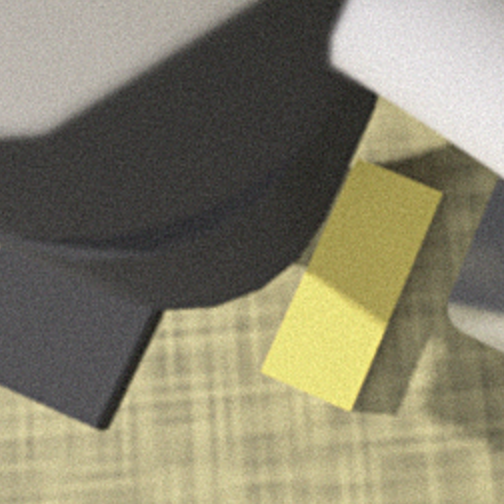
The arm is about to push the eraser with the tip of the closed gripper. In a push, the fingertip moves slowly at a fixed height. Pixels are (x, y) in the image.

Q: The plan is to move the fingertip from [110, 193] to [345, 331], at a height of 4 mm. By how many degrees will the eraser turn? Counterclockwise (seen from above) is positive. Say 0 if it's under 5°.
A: 29
